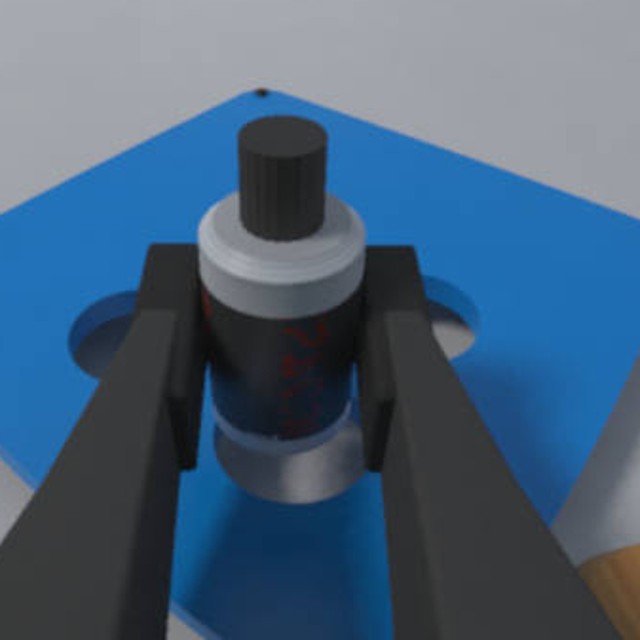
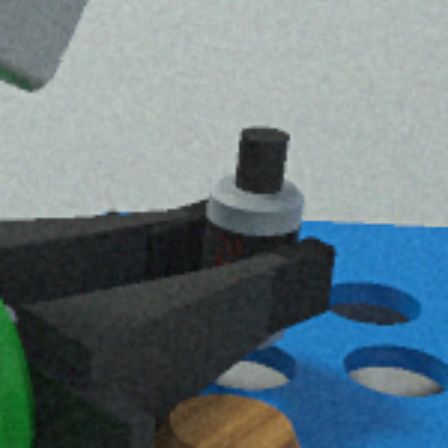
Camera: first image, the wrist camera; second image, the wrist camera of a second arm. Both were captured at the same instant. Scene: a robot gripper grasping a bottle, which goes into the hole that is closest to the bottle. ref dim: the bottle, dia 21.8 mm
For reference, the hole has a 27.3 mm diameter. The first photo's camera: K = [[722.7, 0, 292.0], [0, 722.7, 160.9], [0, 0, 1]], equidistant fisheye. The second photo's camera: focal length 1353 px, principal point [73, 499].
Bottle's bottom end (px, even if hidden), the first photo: [281, 409]
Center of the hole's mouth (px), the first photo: [294, 436]
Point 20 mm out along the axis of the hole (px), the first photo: [296, 352]
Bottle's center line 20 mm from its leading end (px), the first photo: [281, 318]
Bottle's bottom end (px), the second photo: [239, 334]
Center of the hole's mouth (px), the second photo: [241, 362]
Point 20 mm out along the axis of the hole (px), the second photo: [251, 287]
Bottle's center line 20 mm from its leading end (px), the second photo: [249, 257]
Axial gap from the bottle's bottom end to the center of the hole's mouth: 6.8 mm
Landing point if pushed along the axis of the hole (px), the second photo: [235, 359]
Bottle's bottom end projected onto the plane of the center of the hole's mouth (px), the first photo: [280, 435]

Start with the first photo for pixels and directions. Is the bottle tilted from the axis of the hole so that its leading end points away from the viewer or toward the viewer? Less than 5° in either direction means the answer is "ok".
ok

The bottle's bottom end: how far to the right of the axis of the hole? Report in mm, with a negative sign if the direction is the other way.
-2.3

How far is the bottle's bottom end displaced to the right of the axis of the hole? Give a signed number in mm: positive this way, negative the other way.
-2.3

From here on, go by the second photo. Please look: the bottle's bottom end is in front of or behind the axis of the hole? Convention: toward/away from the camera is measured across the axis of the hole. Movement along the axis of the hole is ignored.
Behind

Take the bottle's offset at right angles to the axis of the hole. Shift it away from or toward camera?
Toward
